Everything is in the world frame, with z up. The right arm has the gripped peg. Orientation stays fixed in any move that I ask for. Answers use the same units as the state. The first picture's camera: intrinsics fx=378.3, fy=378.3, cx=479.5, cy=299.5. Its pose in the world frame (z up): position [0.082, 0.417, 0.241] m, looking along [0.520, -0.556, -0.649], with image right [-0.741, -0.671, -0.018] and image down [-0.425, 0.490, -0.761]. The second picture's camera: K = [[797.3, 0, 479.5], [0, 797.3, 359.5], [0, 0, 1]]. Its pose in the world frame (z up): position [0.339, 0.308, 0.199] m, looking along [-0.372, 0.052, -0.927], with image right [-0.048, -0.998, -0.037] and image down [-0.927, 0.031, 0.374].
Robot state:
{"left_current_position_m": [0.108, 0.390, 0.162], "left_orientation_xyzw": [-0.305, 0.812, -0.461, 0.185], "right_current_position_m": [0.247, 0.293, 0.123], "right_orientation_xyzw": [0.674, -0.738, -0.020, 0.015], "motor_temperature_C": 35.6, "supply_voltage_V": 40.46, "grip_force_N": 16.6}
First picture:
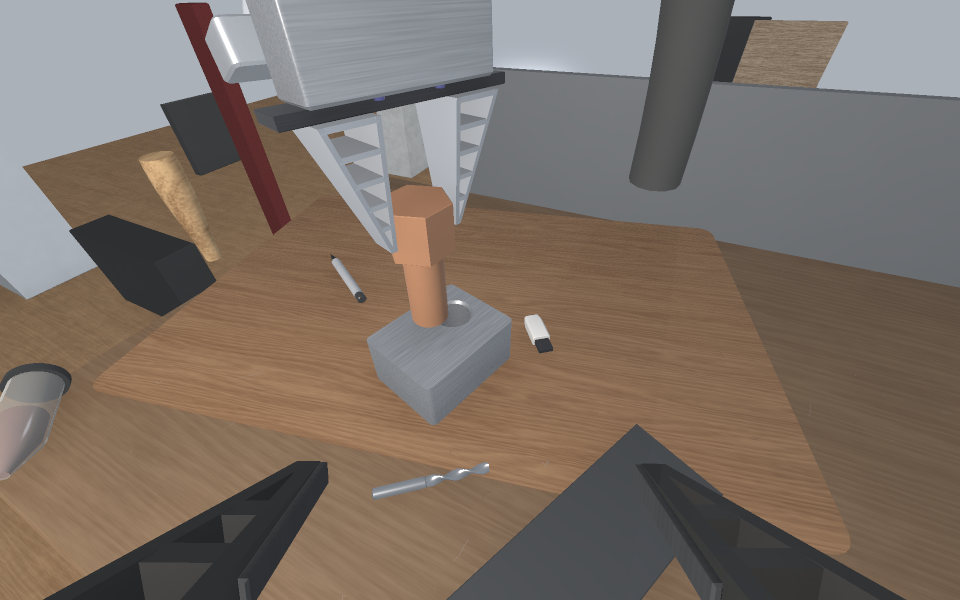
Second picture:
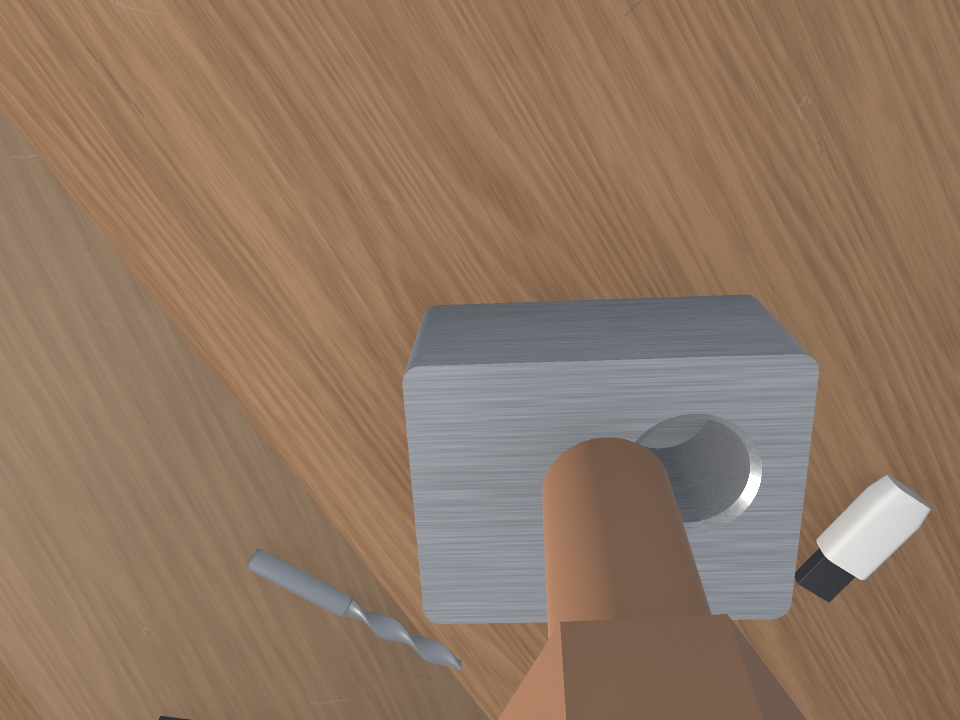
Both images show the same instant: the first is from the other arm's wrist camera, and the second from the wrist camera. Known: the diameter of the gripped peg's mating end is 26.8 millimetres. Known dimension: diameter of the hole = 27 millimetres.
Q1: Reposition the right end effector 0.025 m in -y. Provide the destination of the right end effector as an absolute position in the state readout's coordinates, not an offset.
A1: [0.247, 0.268, 0.123]
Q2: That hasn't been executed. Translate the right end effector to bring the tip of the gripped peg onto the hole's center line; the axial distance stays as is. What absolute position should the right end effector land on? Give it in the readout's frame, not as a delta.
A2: [0.244, 0.273, 0.123]
